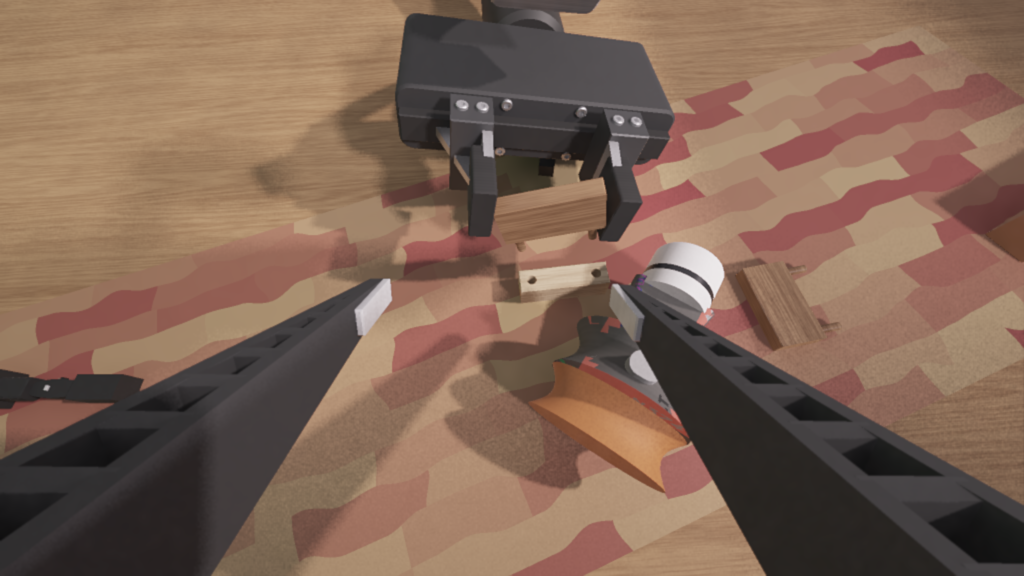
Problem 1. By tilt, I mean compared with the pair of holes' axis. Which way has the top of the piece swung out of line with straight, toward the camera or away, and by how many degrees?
Toward the camera, 3°
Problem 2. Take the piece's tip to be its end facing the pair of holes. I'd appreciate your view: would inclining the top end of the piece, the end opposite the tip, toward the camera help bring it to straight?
No
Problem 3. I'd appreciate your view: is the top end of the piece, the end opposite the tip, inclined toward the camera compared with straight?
Yes
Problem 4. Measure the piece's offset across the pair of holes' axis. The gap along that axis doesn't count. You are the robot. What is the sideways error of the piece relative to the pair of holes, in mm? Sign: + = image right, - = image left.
-6 mm
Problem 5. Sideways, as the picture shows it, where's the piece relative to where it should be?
Too far left
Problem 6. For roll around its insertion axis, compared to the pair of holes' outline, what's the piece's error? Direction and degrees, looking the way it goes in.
Clockwise 2°
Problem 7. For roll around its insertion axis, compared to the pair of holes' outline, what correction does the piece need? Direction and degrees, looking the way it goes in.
Counterclockwise 2°
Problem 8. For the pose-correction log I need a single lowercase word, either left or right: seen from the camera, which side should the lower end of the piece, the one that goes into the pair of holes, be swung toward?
left
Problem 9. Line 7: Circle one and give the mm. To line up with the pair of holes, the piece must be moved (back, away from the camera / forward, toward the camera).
Forward, toward the camera, 6 mm
